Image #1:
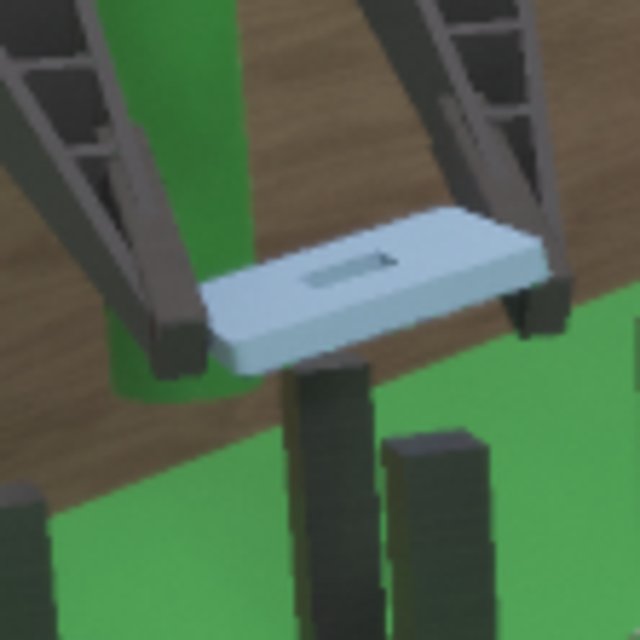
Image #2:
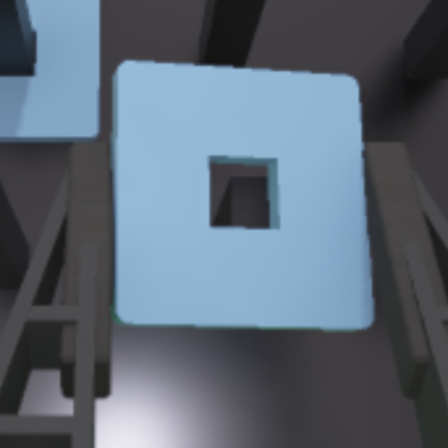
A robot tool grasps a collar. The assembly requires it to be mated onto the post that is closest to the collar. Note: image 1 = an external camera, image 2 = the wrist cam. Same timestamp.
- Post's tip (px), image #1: [323, 361]
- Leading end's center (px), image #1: [357, 304]
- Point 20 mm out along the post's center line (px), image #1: [312, 180]
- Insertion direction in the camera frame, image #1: [0.05, 0.97, 0.23]
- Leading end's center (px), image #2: [235, 198]
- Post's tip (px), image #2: [261, 204]
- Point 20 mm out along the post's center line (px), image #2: [279, 170]
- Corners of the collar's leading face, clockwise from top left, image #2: [111, 69], [346, 84], [362, 331], [110, 325]
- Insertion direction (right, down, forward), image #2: [0.00, 0.33, 0.94]
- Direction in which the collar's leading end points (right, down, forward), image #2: [-0.20, 0.30, 0.93]
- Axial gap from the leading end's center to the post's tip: 5.8 mm
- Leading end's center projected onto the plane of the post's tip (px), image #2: [231, 207]
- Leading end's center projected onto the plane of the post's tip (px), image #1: [360, 356]
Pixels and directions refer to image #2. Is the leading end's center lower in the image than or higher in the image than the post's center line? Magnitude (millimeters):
Lower, 0.4 mm
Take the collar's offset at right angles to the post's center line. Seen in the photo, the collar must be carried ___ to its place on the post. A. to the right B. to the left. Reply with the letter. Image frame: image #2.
A
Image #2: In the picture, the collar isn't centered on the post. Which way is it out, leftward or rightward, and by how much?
Leftward, 4.2 mm
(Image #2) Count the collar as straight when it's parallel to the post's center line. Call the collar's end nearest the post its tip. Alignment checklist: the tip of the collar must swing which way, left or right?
right
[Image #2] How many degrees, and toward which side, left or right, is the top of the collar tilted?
11.6 degrees, right
